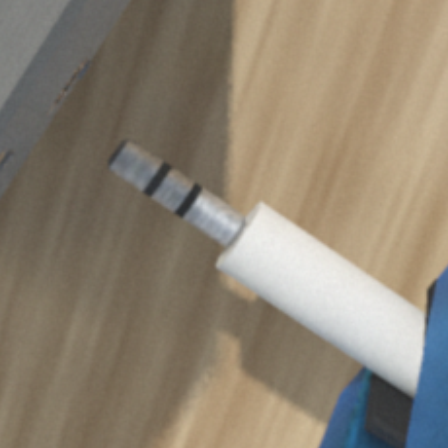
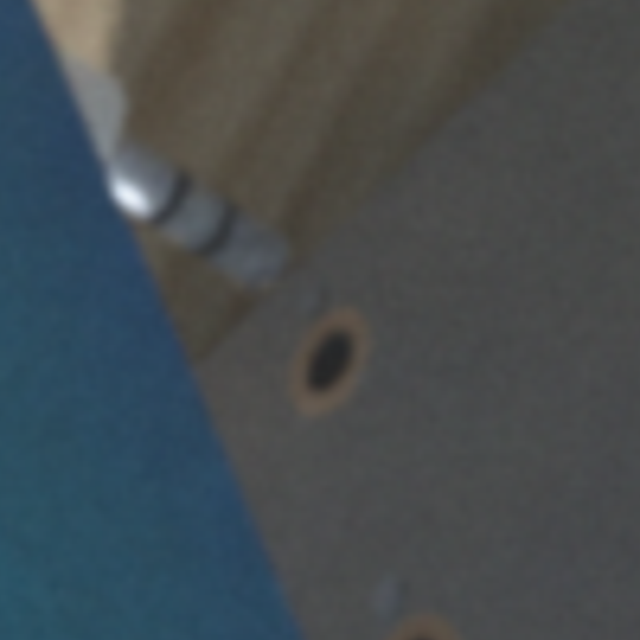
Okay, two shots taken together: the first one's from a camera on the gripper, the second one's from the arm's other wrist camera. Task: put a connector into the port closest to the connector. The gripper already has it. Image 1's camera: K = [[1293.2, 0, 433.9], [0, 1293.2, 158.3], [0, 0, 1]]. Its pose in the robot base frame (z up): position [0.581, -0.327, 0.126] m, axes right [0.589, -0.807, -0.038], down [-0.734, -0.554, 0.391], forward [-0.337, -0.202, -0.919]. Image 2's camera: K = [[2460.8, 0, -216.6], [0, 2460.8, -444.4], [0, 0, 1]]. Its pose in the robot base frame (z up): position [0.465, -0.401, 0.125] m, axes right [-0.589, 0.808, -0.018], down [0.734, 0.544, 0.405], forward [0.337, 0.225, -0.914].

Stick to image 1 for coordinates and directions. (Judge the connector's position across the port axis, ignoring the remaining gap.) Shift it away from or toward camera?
Toward
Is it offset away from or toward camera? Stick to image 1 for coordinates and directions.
Away
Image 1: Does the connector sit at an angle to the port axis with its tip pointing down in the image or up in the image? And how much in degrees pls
1° up
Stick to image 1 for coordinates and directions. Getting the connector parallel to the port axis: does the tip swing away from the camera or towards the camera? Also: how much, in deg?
0°
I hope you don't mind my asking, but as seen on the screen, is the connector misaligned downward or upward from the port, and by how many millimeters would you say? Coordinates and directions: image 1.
Downward, 2.6 mm
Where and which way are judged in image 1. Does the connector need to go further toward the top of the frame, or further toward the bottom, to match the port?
Further toward the top
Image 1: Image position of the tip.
[114, 150]
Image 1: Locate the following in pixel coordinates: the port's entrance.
[67, 85]
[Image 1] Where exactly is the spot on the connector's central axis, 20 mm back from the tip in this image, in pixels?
[290, 268]
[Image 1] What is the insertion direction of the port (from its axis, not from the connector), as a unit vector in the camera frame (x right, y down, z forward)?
[-0.81, -0.55, -0.20]
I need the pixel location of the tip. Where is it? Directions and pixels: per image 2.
[273, 265]
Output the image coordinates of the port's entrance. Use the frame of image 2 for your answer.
[330, 361]
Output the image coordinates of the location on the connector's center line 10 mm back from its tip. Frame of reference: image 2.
[135, 176]
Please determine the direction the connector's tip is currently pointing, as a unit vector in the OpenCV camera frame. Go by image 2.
[0.80, 0.55, 0.24]
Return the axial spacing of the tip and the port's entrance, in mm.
6.8
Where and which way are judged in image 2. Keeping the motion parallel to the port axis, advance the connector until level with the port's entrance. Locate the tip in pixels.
[365, 323]
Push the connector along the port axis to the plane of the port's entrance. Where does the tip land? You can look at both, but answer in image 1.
[51, 110]
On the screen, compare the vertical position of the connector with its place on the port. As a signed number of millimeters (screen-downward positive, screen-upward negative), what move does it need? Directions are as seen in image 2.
+2.8 mm
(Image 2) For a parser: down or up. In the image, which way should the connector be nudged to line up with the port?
down
